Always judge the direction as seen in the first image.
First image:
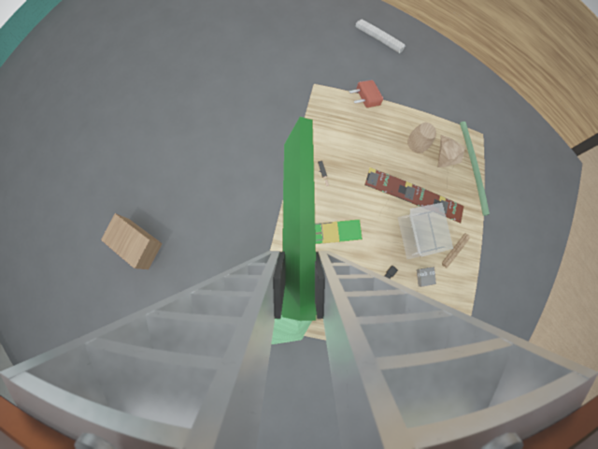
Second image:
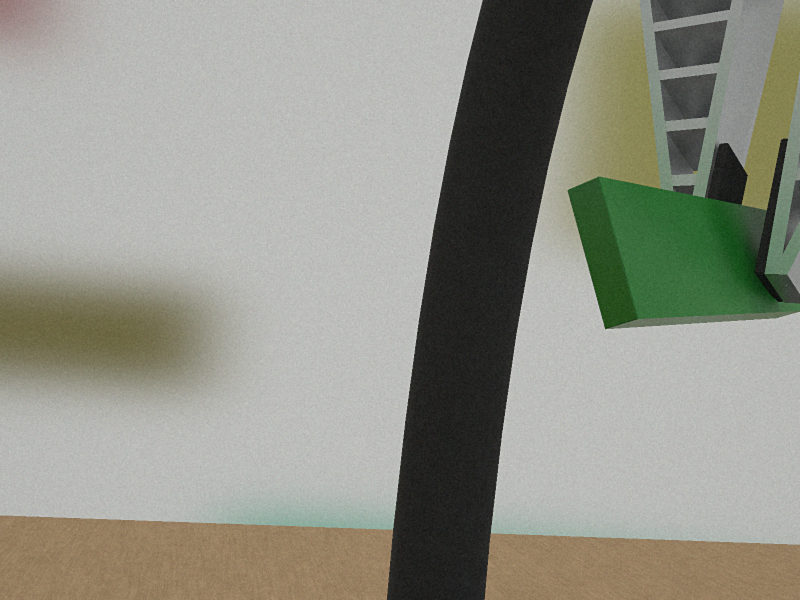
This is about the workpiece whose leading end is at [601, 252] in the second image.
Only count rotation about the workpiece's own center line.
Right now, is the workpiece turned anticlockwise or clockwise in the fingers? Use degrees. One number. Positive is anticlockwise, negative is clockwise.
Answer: -18.7

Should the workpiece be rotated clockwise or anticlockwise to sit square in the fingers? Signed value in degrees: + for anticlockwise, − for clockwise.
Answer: 18.7
